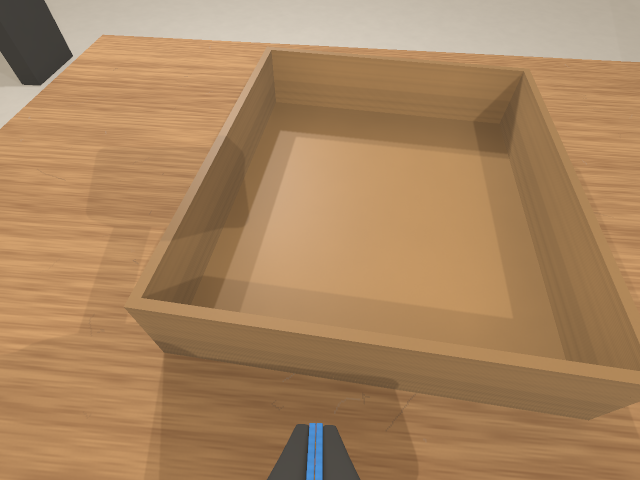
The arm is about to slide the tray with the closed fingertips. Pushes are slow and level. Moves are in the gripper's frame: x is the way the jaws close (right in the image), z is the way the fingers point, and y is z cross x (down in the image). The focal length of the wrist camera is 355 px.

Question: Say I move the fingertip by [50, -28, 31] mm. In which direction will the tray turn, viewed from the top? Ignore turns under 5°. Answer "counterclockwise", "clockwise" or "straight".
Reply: counterclockwise

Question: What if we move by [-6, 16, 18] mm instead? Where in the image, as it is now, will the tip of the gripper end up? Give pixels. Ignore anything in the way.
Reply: [298, 450]

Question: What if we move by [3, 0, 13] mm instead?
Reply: [326, 419]

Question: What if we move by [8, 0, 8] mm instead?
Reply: [342, 430]

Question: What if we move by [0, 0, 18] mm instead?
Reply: [316, 408]
